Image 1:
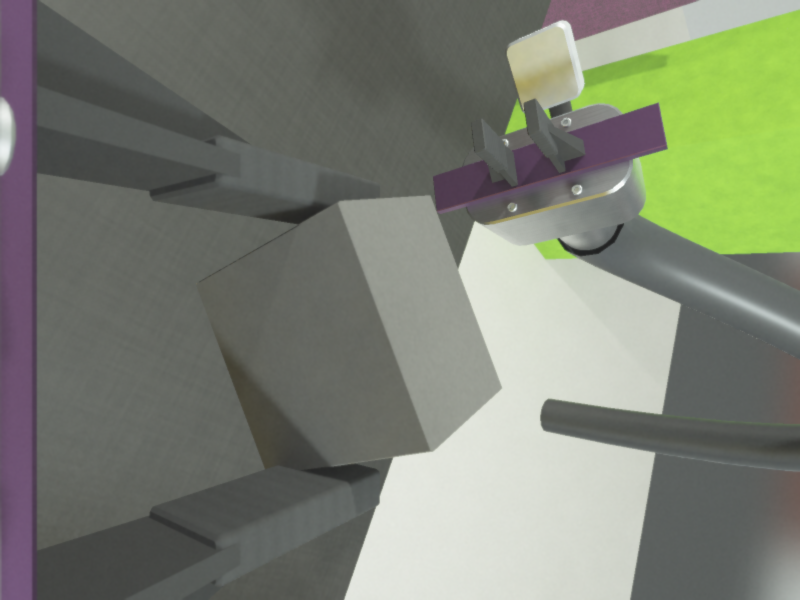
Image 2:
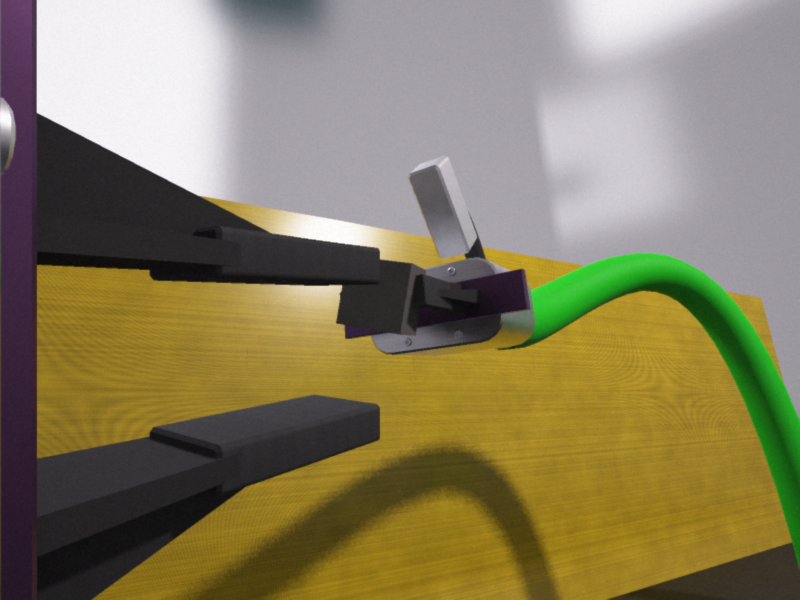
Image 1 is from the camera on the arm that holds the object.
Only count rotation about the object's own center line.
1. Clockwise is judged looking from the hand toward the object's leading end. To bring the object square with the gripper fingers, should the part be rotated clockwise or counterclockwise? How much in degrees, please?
17° clockwise
